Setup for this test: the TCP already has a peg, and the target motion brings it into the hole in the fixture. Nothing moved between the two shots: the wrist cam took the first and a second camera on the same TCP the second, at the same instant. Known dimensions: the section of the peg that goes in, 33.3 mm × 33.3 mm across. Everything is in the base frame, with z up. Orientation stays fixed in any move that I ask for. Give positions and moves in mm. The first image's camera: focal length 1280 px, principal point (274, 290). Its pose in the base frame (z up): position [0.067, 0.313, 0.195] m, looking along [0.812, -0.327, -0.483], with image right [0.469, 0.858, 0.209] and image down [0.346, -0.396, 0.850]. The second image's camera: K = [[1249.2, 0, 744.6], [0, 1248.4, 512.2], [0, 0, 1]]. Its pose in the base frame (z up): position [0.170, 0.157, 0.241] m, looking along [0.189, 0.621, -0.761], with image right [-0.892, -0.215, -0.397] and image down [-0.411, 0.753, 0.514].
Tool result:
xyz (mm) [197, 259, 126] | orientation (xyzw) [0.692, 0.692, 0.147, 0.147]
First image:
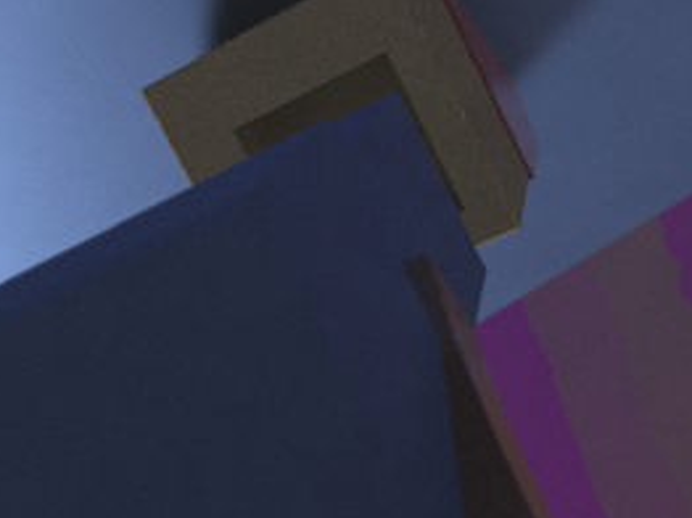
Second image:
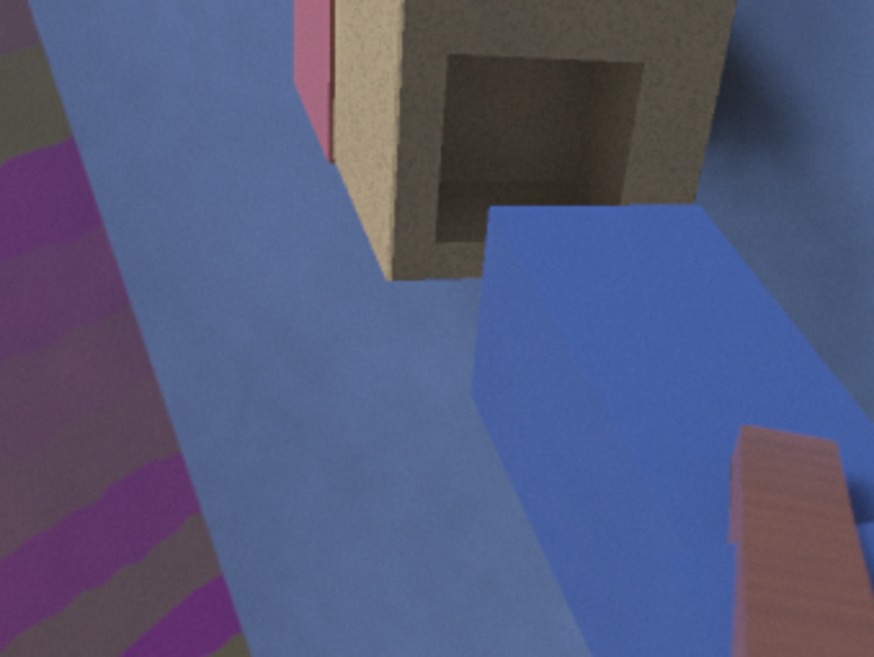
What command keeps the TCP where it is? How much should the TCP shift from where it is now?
[0, 0, 0]

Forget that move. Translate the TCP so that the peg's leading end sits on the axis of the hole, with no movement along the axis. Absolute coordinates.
[194, 253, 123]
